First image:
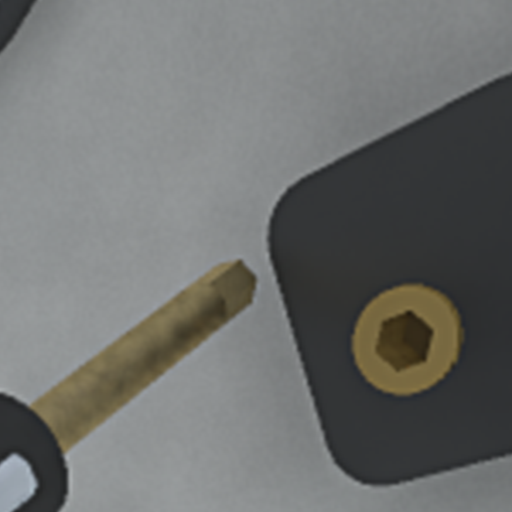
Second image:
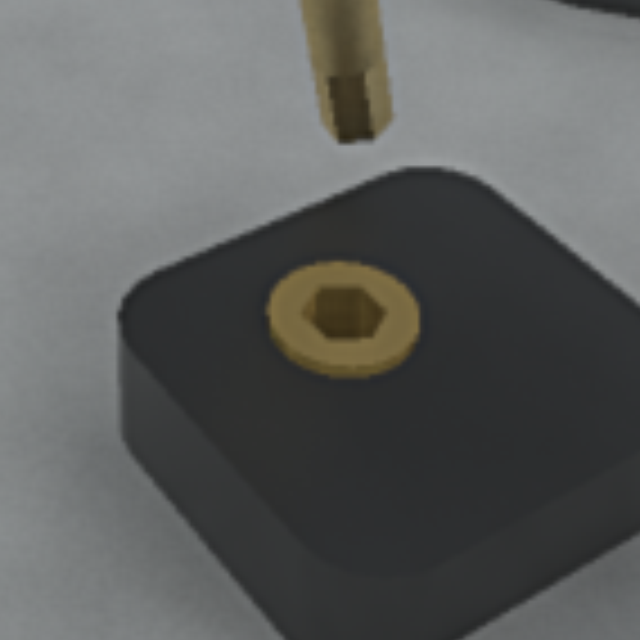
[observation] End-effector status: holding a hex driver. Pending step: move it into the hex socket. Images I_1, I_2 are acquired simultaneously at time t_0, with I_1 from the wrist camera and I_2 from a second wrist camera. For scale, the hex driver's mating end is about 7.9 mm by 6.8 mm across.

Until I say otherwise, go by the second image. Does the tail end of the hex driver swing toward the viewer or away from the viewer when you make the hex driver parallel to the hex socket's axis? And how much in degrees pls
5 degrees away
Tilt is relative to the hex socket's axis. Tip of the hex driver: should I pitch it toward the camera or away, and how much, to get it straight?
Toward, 5°
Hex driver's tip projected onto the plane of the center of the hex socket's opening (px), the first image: (248, 278)
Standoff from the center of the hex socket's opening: 3.7 mm
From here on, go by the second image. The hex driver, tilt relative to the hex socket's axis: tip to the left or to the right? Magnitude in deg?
12 degrees right
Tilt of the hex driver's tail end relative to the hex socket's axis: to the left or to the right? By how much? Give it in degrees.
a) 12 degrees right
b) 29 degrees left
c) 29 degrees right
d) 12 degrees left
d
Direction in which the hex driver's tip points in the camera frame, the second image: [0.21, 0.66, 0.72]
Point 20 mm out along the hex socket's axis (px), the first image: (339, 369)
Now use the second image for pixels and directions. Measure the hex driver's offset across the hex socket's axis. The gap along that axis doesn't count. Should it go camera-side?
Yes.
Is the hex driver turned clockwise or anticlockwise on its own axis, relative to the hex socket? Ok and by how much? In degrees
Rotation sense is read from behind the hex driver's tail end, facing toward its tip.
11 degrees clockwise
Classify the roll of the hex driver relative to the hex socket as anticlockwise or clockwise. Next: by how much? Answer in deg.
11 degrees clockwise
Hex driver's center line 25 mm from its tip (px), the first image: (147, 351)
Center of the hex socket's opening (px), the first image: (403, 341)
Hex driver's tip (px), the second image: (358, 124)
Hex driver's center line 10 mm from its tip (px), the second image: (347, 52)
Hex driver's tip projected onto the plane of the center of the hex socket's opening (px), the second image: (354, 151)
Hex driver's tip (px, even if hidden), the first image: (236, 282)
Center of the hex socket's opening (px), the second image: (344, 312)
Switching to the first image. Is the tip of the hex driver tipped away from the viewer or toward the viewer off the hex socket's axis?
Toward
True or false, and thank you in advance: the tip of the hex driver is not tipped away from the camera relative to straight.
True
